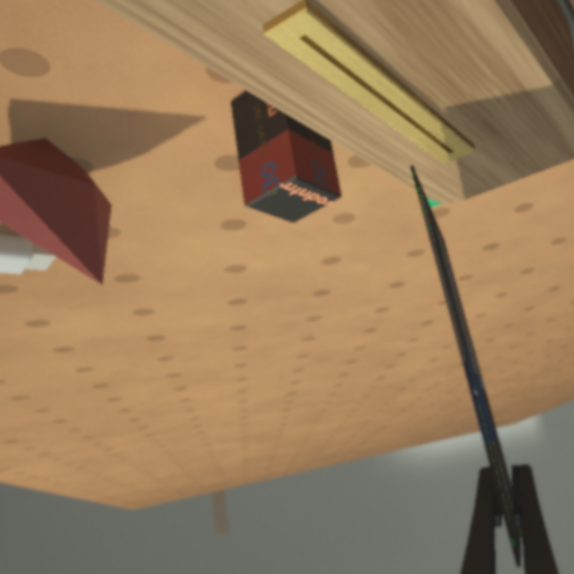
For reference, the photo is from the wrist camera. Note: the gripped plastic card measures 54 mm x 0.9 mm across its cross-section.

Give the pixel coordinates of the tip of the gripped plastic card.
(430, 209)
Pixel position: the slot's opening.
(391, 105)
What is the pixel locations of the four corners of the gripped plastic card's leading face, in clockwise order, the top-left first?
(410, 168), (414, 167), (444, 239), (441, 239)
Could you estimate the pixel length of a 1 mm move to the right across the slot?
4.6
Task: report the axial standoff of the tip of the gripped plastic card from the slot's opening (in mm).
10 mm
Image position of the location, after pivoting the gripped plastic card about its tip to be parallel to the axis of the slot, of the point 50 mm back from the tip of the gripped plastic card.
(459, 393)
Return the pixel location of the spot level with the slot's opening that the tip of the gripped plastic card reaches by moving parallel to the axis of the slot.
(425, 176)
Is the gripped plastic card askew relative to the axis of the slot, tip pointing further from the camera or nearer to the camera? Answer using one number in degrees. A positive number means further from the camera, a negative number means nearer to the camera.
0
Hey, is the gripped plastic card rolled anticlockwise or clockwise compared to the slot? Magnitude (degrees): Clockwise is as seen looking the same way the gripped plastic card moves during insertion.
Clockwise, 22 degrees
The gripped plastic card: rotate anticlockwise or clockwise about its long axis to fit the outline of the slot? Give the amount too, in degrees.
Anticlockwise, 22 degrees
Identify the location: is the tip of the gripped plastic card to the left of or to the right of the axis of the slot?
Right
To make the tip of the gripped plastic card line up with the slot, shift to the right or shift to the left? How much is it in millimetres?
Left, 6 mm
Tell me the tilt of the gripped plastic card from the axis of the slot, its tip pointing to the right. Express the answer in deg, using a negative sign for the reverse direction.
-6
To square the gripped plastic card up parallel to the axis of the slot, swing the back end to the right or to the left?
Left
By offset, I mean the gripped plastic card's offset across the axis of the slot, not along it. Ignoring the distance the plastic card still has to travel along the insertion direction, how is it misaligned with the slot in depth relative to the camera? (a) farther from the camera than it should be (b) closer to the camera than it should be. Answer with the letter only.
a
